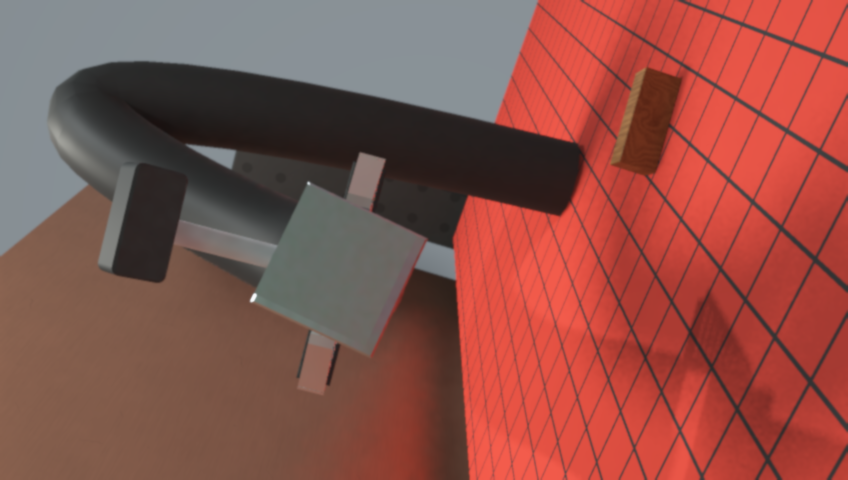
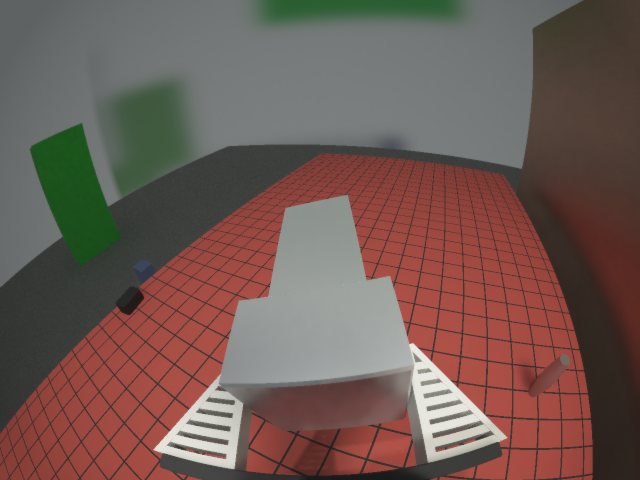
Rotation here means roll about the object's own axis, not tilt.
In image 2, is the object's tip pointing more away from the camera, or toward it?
Away
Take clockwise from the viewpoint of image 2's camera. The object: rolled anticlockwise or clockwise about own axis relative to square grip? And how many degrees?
11° anticlockwise
